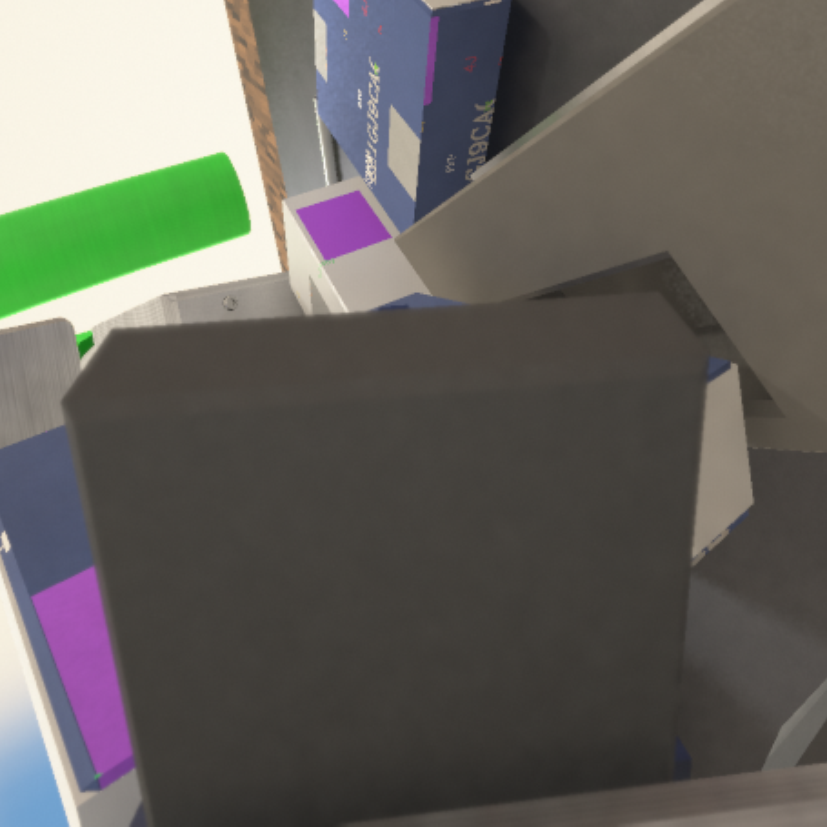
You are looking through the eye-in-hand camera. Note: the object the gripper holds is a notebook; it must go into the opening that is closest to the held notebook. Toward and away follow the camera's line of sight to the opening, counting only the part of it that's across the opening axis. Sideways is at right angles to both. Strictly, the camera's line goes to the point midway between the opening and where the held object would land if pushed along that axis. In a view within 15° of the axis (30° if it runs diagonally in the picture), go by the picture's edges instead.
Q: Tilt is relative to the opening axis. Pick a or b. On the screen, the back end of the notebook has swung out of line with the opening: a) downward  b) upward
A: b
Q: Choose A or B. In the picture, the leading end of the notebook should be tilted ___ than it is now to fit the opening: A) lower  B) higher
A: B
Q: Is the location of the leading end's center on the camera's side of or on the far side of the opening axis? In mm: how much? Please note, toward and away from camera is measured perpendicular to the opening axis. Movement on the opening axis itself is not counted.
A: Camera's side, 0.1 mm
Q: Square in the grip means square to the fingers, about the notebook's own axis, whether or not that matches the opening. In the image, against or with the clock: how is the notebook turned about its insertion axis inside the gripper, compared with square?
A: against the clock
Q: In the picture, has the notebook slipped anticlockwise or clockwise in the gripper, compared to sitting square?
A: anticlockwise
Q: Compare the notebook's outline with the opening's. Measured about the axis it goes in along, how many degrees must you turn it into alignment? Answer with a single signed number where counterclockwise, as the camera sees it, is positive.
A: +21.5 degrees
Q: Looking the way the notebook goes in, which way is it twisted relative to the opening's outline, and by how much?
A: Clockwise, 21.5°
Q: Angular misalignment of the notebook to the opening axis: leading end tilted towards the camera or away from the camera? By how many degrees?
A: Away, 16.4°
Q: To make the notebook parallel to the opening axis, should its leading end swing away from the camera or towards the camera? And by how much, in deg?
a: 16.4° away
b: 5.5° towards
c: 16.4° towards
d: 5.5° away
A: c
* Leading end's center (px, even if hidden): (553, 377)
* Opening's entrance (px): (580, 352)
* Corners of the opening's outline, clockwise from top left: (467, 319), (667, 263), (769, 407), (527, 406)
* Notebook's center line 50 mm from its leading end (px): (286, 520)
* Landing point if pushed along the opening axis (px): (580, 352)
